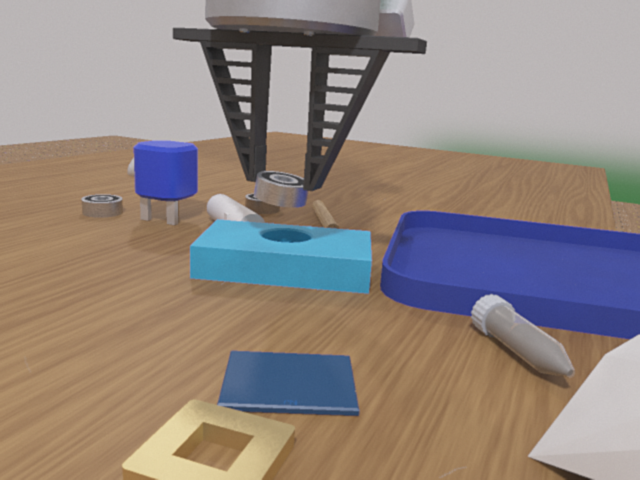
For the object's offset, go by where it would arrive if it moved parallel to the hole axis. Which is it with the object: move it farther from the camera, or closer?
Move it farther from the camera, 17.8 mm.

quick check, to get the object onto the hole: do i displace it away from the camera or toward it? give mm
away from the camera, 17.8 mm

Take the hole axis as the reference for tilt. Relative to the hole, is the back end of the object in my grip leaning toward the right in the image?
Yes

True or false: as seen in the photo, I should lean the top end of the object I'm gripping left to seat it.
True

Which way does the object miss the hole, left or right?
left

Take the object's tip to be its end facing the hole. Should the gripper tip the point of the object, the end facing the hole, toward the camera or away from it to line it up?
Toward the camera

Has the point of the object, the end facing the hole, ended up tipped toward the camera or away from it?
Away from it
